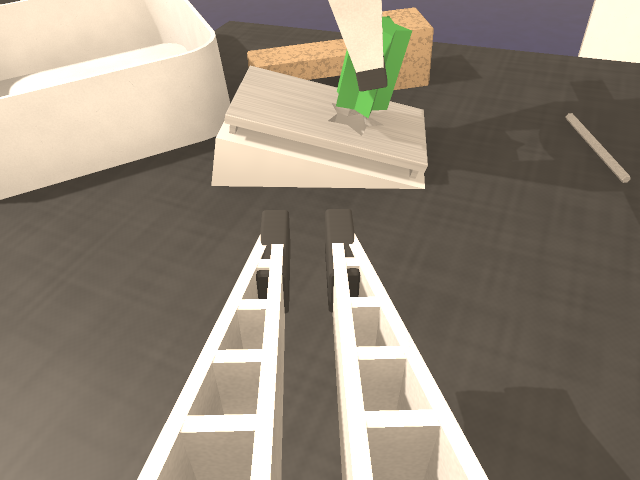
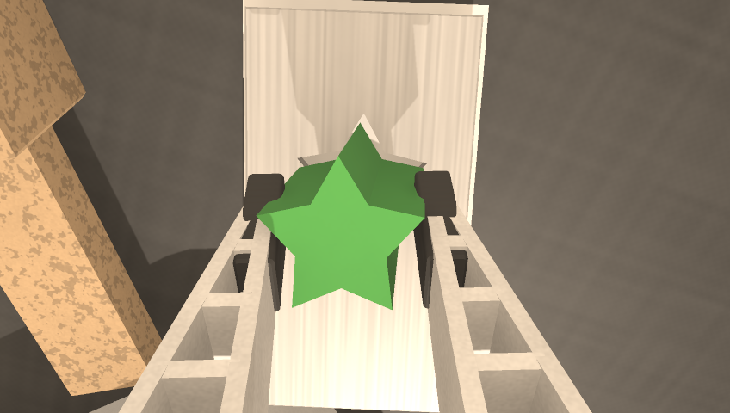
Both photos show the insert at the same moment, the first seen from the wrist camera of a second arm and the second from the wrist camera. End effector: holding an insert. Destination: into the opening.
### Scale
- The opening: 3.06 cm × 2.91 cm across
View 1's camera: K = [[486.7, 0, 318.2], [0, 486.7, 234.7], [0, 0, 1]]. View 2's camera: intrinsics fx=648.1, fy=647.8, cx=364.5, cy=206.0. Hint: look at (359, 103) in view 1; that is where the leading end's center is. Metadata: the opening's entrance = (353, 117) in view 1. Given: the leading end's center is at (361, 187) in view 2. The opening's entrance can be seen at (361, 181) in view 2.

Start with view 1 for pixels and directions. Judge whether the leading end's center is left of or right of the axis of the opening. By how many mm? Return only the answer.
right, 0.4 mm

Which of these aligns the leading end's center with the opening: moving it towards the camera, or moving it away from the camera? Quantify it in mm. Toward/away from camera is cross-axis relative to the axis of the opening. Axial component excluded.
away, 0.1 mm

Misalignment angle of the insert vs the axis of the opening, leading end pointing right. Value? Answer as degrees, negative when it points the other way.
+1

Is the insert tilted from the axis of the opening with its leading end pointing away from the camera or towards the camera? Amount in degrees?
towards, 3 deg

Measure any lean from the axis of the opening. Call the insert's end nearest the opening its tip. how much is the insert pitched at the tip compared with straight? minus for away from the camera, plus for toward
+3°

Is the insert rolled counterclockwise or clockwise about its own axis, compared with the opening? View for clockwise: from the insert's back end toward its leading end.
counterclockwise

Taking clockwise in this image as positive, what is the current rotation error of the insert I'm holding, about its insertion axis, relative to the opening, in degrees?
-3°
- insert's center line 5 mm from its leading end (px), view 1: (361, 94)
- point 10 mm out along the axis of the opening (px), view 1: (359, 100)
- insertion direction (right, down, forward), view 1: [-0.21, 0.69, 0.69]
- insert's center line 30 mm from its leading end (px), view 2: (346, 226)
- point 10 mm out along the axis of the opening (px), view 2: (360, 191)
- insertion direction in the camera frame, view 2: [0.02, -0.25, 0.97]
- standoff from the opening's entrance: 8.4 mm
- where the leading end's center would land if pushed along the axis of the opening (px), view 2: (362, 179)
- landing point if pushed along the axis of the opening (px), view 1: (354, 118)

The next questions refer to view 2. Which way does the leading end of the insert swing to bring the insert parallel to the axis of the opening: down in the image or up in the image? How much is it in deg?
down, 1 deg

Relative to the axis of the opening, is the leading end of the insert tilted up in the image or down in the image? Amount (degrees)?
up, 1 deg
